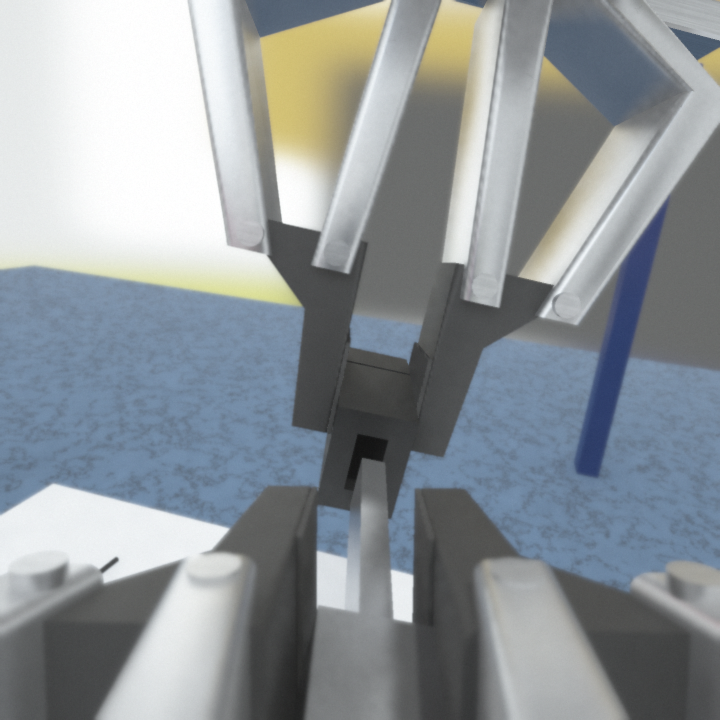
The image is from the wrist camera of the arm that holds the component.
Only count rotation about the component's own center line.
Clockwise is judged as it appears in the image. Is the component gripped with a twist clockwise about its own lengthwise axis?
Yes
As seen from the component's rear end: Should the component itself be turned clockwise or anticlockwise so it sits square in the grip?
Anticlockwise
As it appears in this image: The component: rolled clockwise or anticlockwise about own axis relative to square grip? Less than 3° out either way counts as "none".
Clockwise
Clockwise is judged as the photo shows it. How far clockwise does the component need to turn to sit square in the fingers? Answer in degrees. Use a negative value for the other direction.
-12
